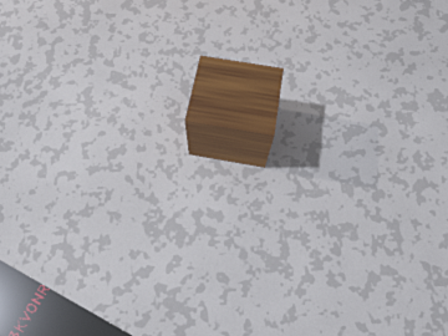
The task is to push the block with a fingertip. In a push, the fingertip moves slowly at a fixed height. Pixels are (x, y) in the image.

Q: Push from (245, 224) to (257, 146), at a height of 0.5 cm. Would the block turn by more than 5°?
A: Yes
